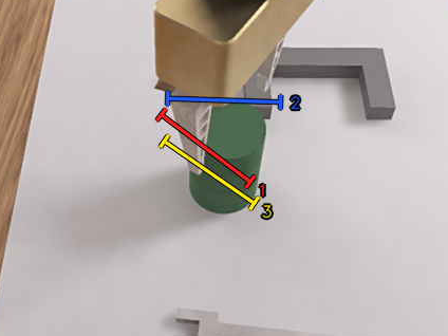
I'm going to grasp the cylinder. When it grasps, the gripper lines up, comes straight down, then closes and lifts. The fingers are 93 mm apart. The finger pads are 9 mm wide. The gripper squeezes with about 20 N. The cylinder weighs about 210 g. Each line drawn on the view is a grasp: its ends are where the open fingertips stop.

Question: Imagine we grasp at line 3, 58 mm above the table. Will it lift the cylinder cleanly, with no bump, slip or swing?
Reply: No
